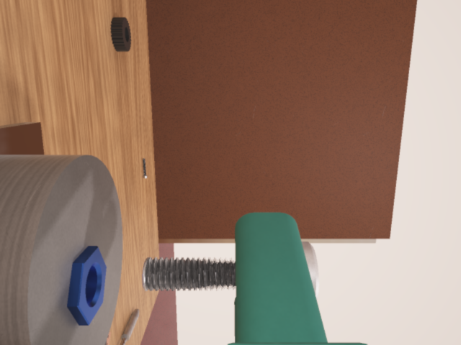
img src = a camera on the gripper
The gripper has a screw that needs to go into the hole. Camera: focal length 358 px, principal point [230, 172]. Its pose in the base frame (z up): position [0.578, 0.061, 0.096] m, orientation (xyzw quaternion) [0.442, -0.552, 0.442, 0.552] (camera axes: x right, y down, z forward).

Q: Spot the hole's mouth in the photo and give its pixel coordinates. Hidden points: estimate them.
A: [94, 284]
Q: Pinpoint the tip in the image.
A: [146, 273]
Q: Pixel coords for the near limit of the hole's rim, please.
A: [87, 284]
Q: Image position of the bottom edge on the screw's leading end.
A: [144, 290]
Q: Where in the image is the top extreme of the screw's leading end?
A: [147, 257]
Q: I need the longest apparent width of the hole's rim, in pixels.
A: 38 px
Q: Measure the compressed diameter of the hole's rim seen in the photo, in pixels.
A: 13 px
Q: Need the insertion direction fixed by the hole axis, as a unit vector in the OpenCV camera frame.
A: [-1.00, 0.00, 0.00]
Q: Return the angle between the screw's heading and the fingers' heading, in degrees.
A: 90°
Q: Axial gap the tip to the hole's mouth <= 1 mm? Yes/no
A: No
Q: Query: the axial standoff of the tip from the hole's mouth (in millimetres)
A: 18.2 mm
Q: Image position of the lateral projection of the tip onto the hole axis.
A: [145, 284]
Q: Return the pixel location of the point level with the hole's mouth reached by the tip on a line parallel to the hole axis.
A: [94, 273]
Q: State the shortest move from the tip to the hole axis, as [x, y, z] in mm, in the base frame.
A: [-3.3, 1.4, 0.0]
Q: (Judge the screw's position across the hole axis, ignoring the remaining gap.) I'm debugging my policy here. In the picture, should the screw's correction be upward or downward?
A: Downward
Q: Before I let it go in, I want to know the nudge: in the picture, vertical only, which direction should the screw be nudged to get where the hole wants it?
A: Down
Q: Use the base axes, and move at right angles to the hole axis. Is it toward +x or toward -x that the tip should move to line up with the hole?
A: -x
